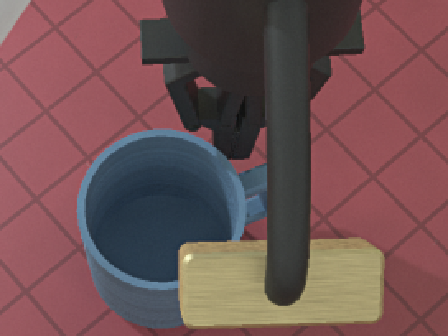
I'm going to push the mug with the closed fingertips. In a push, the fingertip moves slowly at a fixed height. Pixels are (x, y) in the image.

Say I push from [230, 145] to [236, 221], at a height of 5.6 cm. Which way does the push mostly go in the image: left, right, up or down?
down

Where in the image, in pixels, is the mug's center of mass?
[171, 234]

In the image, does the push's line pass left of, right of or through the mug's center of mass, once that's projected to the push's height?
Right of it

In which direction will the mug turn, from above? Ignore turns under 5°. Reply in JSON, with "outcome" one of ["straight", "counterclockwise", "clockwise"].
{"outcome": "clockwise"}
